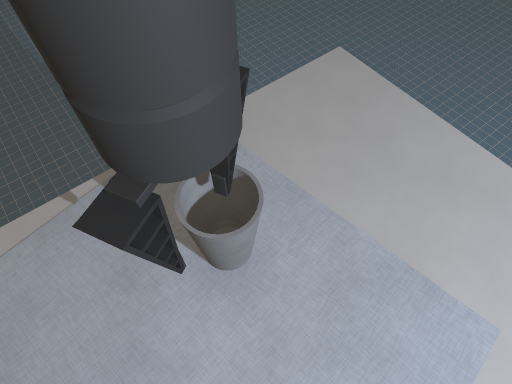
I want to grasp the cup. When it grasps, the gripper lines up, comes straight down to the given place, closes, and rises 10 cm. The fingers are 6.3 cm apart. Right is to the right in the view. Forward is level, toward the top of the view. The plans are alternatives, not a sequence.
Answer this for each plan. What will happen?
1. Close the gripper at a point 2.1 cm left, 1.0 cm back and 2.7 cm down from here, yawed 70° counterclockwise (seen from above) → The fingers miss it, and close on air.
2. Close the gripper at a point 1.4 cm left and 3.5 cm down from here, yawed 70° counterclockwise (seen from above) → It slips out as the fingers close.
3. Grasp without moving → It's held firmly, and lifts cleanly.
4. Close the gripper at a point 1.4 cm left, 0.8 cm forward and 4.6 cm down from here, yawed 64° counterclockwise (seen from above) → It slips out as the fingers close.
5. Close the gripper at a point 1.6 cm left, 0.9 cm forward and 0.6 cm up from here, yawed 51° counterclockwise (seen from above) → The fingers miss it, and close on air.
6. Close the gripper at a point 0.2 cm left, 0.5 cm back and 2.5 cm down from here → It's held firmly, and lifts cleanly.
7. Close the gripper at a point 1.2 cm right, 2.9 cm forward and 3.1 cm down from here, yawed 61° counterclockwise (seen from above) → A finger hits the cup on the way in.
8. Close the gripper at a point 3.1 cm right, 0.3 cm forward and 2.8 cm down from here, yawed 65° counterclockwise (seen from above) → It's held firmly, and lifts cleanly.
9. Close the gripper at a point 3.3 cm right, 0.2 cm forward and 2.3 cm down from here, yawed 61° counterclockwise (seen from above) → It's held firmly, and lifts cleanly.
